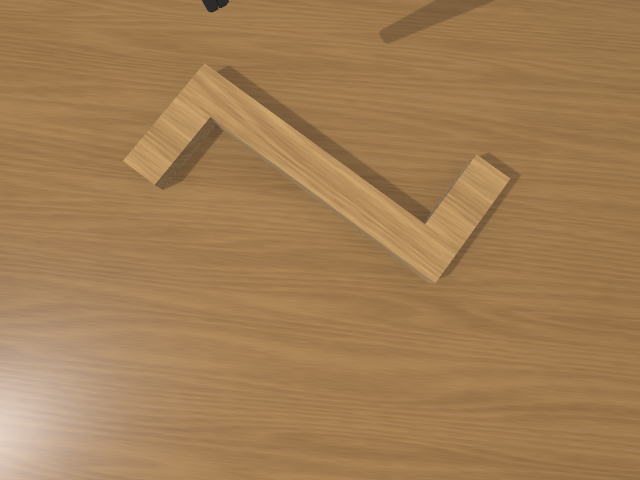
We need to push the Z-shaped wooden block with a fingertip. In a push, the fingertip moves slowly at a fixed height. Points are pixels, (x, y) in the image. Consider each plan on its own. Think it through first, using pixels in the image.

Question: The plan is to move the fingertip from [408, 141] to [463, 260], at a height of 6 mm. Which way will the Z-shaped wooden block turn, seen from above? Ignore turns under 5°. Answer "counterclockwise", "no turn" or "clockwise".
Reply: Center of mass: [316, 172]
Looking along the push, its line passes 48 mm left of the center of mass.
Pushing on the left turns it clockwise.
Answer: clockwise

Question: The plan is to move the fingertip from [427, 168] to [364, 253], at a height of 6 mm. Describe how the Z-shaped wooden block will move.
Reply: Center of mass: [316, 172]
Looking along the push, its line passes 43 mm left of the center of mass.
Pushing on the left turns it clockwise.
Answer: It slides, and turns clockwise by about 15° (seen from above).
